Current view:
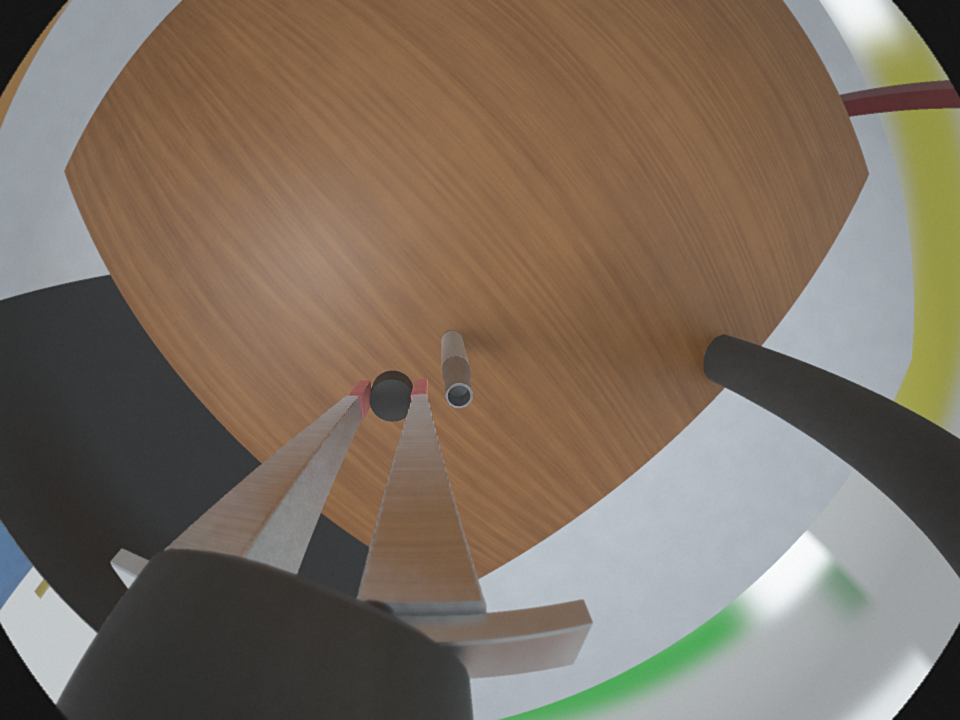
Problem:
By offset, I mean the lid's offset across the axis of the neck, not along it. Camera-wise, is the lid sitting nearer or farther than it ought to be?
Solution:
nearer

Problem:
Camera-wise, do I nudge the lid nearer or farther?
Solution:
farther

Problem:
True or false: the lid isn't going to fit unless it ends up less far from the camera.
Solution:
False

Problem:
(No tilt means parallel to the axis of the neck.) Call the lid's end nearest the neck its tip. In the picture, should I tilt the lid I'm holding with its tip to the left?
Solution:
No

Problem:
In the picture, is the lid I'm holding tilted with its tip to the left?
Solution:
Yes

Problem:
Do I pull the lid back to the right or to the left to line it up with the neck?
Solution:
right

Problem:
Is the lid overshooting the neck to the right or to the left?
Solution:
left

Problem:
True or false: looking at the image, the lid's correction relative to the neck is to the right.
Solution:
True
